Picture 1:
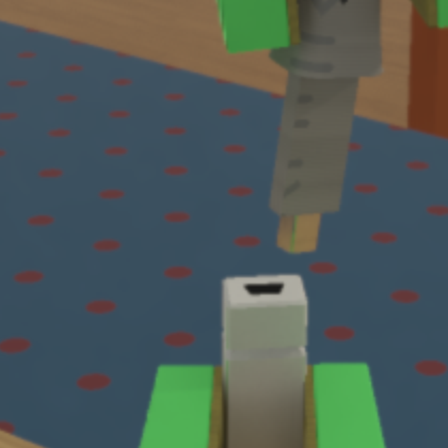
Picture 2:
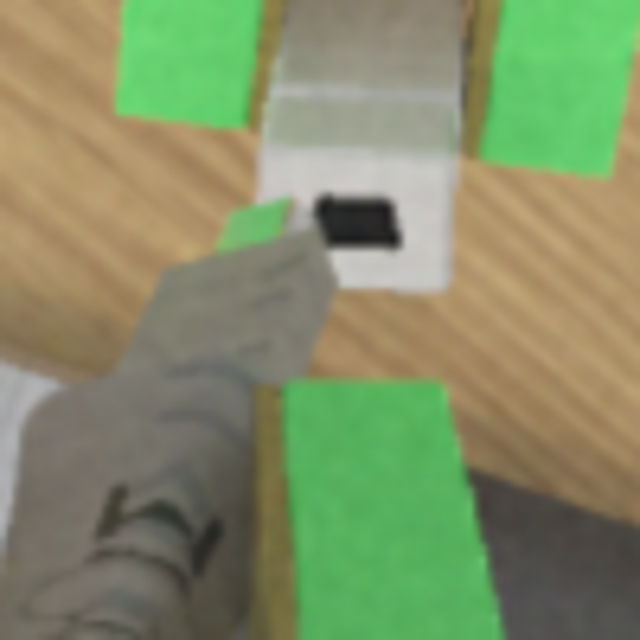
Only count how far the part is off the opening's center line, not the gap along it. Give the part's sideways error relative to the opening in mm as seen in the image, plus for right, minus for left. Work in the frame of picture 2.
-3.8 mm
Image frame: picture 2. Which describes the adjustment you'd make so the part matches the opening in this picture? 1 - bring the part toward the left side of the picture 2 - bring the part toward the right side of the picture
2
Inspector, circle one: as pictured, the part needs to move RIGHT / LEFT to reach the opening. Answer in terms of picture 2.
Right
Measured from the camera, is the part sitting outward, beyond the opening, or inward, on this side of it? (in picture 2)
Inward
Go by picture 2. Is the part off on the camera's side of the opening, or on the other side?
the camera's side
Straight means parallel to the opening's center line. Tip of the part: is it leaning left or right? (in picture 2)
Right.
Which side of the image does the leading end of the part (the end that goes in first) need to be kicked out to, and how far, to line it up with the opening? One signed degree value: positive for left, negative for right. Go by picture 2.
7°
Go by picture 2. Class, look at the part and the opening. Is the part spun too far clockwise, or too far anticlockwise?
anticlockwise
